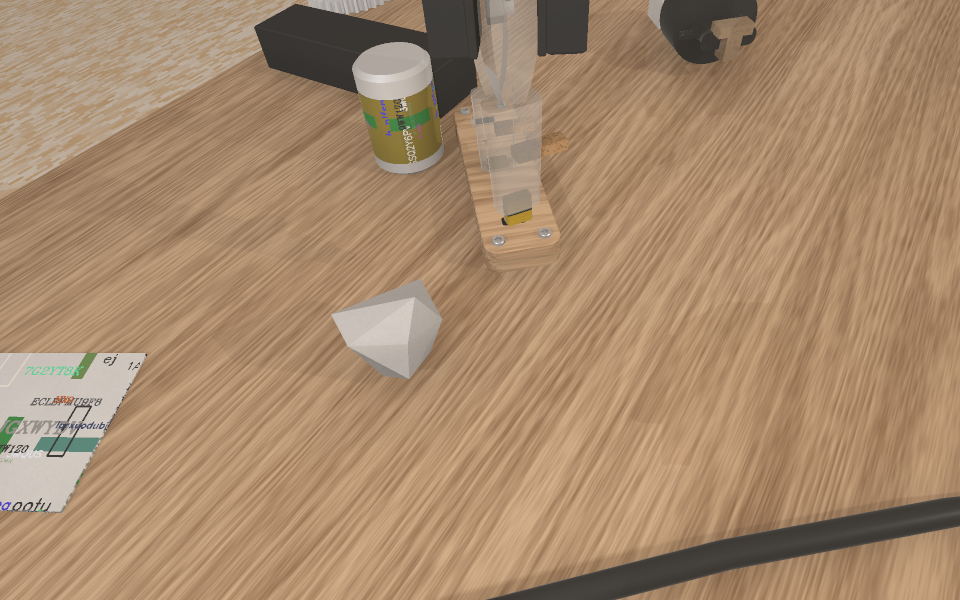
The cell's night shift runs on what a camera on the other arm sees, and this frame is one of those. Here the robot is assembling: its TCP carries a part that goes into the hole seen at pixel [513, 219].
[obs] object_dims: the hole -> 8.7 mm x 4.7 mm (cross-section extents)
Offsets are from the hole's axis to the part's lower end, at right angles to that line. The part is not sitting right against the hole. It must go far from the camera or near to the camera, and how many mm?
Far from the camera, by 28 mm.
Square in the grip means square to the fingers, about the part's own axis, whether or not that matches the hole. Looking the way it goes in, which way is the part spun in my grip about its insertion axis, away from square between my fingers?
Counterclockwise
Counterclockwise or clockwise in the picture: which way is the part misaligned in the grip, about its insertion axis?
counterclockwise
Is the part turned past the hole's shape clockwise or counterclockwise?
counterclockwise
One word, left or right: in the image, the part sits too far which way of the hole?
right
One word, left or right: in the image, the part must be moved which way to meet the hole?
left
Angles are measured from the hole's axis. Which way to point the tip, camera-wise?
Away from the camera.
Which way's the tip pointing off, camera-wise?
Toward the camera.
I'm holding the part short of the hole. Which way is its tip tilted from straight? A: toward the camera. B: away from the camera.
A
